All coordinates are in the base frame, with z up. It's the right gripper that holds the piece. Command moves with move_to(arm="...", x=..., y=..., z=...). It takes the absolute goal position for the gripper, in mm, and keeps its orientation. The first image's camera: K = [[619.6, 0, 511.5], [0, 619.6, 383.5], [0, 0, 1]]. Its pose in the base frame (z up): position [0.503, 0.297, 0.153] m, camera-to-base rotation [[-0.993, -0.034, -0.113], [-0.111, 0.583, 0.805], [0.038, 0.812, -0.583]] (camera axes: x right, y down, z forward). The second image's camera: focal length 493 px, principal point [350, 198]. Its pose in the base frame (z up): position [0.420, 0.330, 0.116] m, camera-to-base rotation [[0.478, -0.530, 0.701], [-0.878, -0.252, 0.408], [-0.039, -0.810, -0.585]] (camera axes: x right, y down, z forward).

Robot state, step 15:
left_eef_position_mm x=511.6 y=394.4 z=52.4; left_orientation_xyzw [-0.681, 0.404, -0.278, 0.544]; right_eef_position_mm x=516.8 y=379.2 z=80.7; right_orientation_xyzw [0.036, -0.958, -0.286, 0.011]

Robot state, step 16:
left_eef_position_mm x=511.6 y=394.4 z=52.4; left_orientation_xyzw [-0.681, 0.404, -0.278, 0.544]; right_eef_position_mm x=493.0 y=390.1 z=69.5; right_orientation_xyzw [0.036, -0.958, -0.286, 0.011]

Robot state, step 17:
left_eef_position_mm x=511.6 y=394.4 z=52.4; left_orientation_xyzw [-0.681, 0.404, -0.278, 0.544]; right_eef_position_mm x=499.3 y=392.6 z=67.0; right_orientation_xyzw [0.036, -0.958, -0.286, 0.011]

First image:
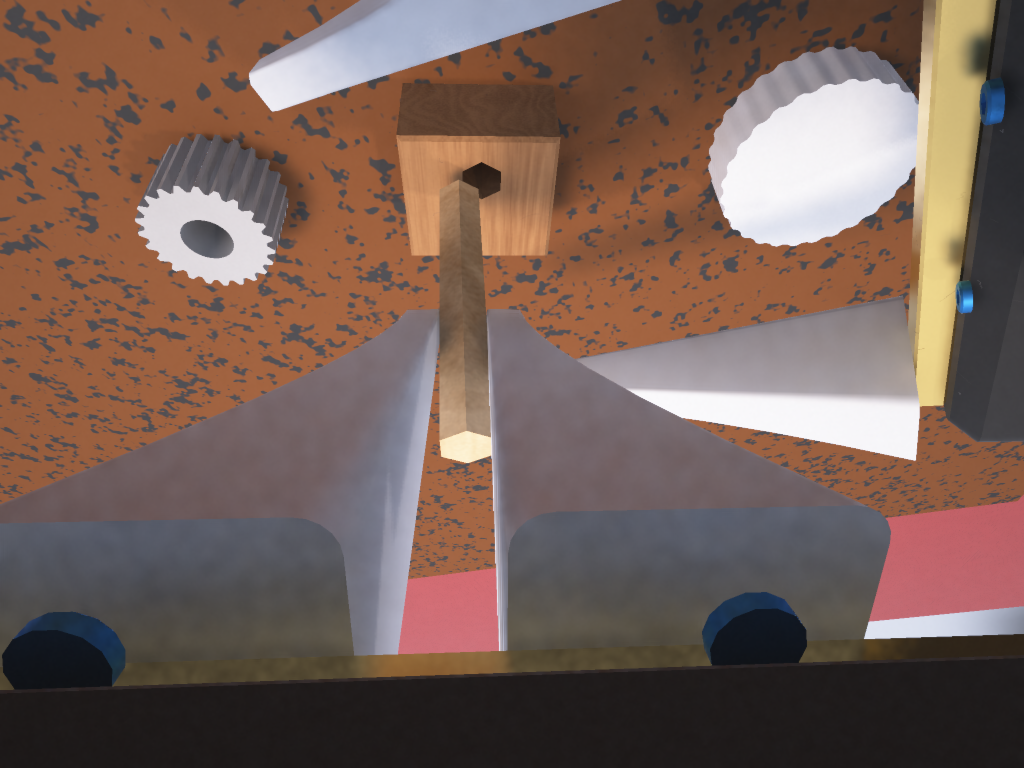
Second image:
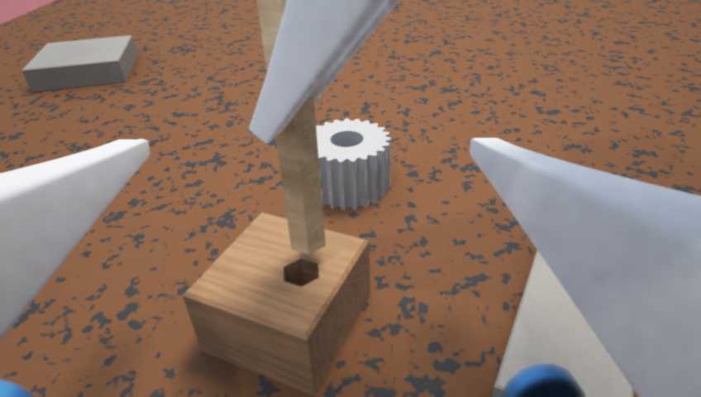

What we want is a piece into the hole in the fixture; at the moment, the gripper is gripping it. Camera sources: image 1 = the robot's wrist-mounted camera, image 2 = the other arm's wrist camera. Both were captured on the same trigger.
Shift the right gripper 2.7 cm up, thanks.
move_to(arm="right", x=499.3, y=392.6, z=94.0)
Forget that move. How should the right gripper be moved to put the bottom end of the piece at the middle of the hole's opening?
move_to(arm="right", x=494.0, y=392.1, z=60.3)
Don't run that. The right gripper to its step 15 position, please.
move_to(arm="right", x=516.8, y=379.2, z=80.7)
